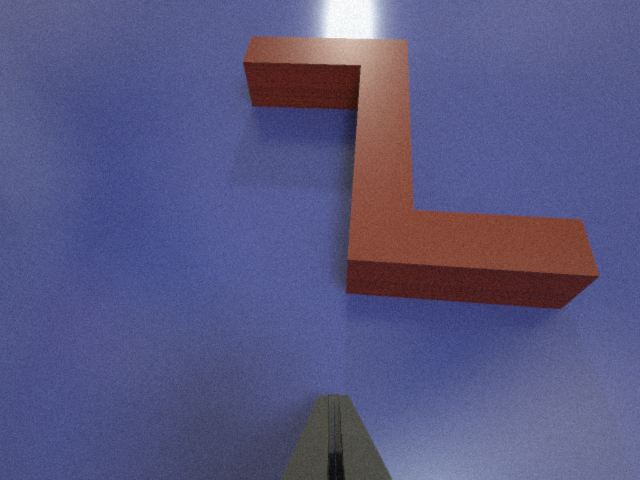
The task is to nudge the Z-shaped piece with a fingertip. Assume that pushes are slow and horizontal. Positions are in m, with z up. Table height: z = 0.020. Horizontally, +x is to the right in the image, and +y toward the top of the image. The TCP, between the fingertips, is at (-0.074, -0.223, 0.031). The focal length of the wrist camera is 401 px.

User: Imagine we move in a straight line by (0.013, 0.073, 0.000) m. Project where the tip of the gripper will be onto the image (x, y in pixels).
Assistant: (361, 230)

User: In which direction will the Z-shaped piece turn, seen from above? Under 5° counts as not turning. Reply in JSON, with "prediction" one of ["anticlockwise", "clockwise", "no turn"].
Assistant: {"prediction": "no turn"}

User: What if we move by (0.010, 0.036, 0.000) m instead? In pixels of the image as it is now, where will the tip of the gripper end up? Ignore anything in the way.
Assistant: (358, 311)

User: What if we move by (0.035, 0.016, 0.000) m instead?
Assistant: (432, 362)
